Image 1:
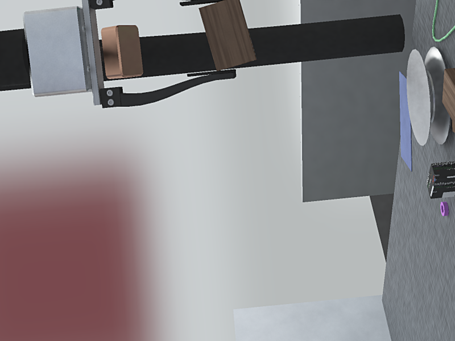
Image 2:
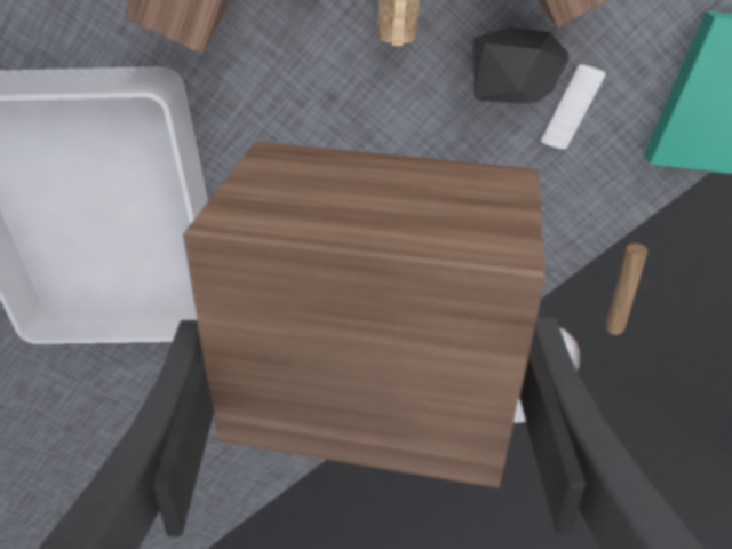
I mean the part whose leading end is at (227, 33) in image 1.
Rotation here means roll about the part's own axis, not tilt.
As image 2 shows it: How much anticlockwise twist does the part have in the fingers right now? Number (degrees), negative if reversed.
-11

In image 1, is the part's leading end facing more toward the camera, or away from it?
toward

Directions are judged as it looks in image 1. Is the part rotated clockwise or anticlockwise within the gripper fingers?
anticlockwise

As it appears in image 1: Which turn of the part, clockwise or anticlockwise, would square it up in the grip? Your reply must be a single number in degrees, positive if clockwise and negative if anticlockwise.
11
